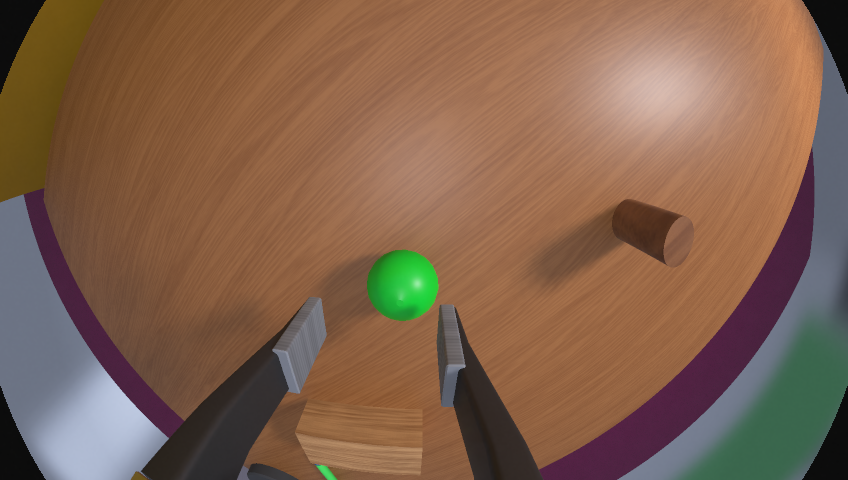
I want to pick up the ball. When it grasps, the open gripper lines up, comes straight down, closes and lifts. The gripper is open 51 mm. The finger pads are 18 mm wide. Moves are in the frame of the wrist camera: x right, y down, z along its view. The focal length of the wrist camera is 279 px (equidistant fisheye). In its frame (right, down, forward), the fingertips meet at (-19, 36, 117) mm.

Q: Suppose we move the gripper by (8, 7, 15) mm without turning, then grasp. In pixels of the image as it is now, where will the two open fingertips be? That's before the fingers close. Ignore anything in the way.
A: (350, 324) and (453, 328)

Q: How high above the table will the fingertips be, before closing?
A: 33 mm

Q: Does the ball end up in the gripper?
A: No

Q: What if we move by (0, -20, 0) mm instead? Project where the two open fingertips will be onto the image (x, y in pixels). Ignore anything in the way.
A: (322, 273) and (438, 279)

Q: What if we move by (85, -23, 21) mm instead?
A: (503, 262) and (585, 263)

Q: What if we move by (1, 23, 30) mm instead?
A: (346, 342) and (436, 347)

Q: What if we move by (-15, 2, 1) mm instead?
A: (296, 319) and (404, 328)

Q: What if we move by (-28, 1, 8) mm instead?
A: (279, 310) and (377, 319)

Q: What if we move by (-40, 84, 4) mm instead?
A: (281, 439) and (363, 454)

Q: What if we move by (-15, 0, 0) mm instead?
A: (294, 315) and (402, 324)
